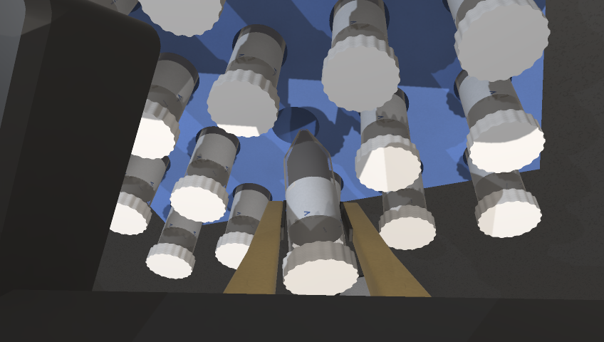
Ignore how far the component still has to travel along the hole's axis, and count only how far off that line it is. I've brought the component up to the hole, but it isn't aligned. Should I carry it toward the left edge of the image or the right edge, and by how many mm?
The left edge, 4.4 mm

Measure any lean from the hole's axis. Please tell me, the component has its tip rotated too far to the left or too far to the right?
Too far to the left.

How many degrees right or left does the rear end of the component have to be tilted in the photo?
9.1° left.

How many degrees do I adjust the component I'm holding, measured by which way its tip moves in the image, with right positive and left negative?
9.1°

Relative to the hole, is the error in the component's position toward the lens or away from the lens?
Toward the lens

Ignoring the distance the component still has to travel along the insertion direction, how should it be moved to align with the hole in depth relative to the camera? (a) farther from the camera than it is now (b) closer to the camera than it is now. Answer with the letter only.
a
